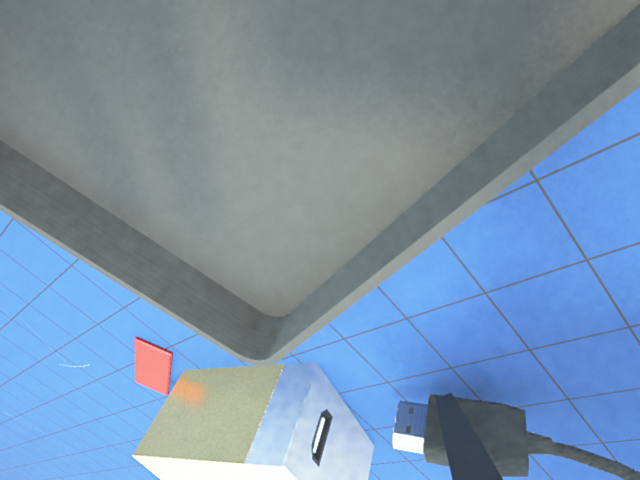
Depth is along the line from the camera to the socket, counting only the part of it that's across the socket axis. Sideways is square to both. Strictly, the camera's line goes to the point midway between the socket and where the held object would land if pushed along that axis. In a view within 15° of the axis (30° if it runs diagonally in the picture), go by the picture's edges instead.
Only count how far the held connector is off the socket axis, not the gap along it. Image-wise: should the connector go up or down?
Down
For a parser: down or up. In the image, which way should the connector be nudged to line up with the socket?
down
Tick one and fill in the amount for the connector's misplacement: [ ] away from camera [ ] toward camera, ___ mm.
Away from camera, 3 mm
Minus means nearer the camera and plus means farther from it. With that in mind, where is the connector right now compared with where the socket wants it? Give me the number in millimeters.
+3 mm
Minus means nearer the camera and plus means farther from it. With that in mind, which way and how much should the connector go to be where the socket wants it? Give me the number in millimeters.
-3 mm
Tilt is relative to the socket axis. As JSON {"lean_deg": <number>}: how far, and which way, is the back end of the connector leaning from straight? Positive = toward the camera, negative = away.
{"lean_deg": -11}
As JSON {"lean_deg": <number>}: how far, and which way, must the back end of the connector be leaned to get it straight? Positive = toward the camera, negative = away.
{"lean_deg": 11}
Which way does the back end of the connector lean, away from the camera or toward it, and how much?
Away from the camera, 11 degrees.
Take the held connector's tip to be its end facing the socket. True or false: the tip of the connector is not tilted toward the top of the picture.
False
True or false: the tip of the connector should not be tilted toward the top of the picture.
True
